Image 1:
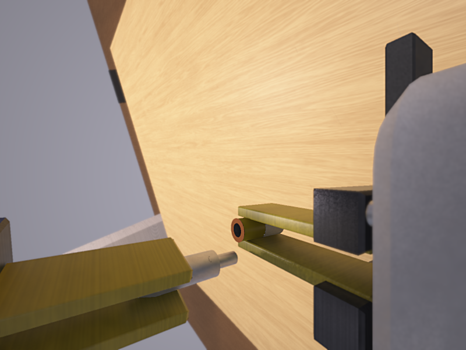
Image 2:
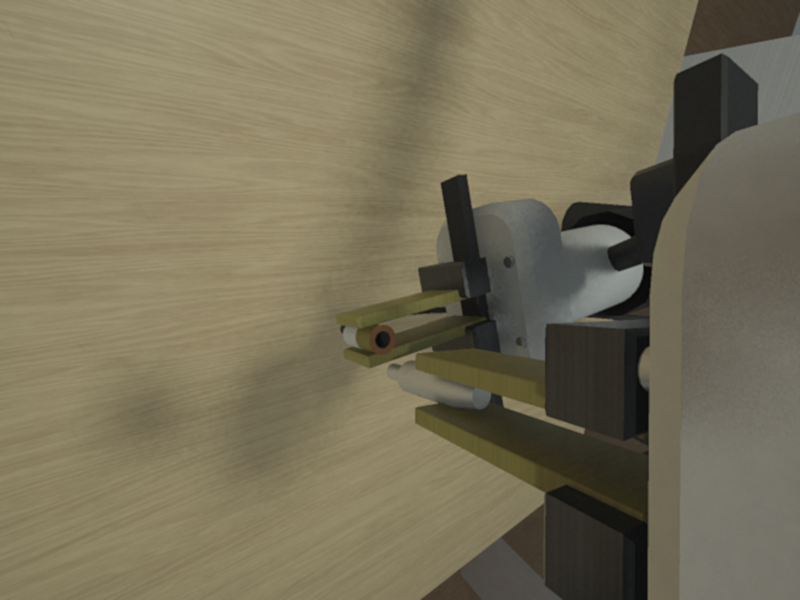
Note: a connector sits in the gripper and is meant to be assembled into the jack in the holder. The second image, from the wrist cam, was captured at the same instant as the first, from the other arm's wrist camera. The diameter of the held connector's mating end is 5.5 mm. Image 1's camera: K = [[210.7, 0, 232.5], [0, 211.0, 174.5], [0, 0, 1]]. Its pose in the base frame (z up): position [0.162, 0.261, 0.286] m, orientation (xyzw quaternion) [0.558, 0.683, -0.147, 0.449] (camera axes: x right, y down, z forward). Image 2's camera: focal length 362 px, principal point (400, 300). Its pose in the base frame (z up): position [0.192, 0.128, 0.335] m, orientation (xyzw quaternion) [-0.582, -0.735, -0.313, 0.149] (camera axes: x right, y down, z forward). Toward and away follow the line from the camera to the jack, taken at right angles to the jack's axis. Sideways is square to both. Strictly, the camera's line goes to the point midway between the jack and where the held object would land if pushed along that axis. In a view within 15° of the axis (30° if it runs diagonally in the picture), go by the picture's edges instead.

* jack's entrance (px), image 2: (382, 339)
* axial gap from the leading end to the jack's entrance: 1 mm
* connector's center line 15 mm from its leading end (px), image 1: (204, 265)
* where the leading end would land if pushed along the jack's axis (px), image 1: (237, 256)

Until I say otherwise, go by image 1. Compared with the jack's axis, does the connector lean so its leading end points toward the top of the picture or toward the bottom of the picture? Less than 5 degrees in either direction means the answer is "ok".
ok
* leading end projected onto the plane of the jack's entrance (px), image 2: (390, 370)

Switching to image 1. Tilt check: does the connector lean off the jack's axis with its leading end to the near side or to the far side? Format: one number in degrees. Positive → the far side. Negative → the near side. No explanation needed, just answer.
3

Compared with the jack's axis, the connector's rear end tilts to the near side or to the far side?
near side
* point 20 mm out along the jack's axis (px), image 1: (194, 237)
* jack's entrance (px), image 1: (237, 230)
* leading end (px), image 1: (235, 256)
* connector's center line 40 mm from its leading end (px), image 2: (477, 394)
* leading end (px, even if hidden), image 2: (392, 371)

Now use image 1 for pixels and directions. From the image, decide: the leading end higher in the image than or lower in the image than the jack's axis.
lower

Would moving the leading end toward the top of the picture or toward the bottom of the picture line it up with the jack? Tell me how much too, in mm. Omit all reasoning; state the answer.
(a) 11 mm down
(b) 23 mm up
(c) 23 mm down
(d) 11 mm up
d
